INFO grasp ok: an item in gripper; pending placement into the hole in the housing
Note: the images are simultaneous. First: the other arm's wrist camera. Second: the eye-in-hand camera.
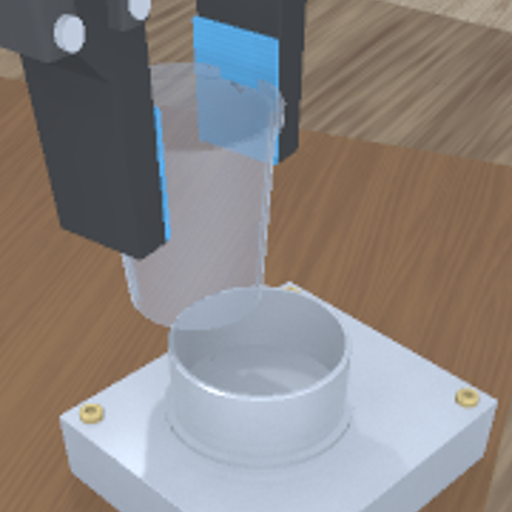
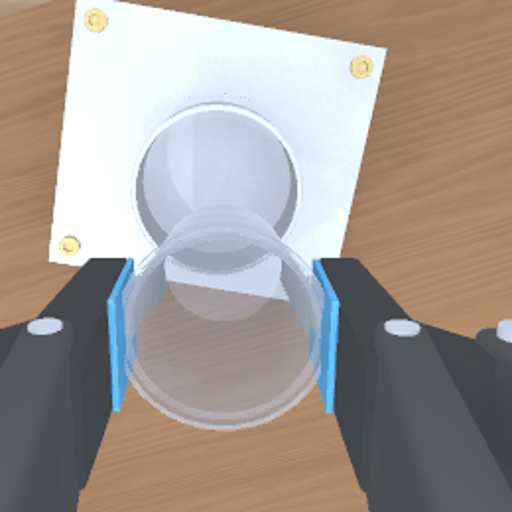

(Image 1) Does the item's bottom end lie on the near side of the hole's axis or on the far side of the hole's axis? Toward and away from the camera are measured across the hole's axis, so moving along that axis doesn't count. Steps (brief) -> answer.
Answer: Leading end at (196, 290), hole at (259, 338)
Gap along the axis ≈ 6.9 mm
Pushed straight in, it lands at (198, 316)
Its miss has a component of 22.7 px to the far side
Scale that way ≈ 2.67 px/mm
Offset = 22.7 / 2.67 = 8.5 mm
Answer: far side
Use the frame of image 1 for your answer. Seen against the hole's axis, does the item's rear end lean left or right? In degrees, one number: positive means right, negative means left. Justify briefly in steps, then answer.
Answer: Leading end at (196, 290)
30 mm back along its center line: (188, 160)
If it were straight, that would be at (189, 161)
The difference has a component of 1.4 px left
At about 5.02 px/mm, that's 1.4 / 5.02 = 0.3 mm
Its rear end leans asin(0.3 / 30) = 1° that way, so its leading end points right
Answer: -1
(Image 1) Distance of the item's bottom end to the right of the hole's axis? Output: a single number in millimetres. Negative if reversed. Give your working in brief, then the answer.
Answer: Leading end at (196, 290), hole at (259, 338)
Gap along the axis ≈ 6.9 mm
Pushed straight in, it lands at (198, 316)
Its miss has a component of 61.0 px left
Scale that way ≈ 4.38 px/mm
Offset = 61.0 / 4.38 = 13.9 mm
Answer: -13.9
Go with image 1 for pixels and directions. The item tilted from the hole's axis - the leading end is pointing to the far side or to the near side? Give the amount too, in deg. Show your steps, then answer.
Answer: If it were straight, the item would be seen about 56° from end-on
It's seen about 57° from end-on
Its rear end leans 57 - 56 = 1° to the far side, so its leading end points to the near side
Answer: near side, 1°
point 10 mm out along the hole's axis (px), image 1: (260, 300)
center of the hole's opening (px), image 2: (216, 193)
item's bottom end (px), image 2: (222, 265)
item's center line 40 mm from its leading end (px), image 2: (222, 332)
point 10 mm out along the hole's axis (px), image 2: (216, 200)
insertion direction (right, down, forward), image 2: [0.01, -0.26, 0.96]
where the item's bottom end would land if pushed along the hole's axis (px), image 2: (222, 257)
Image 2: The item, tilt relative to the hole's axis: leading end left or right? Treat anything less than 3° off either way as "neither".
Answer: neither
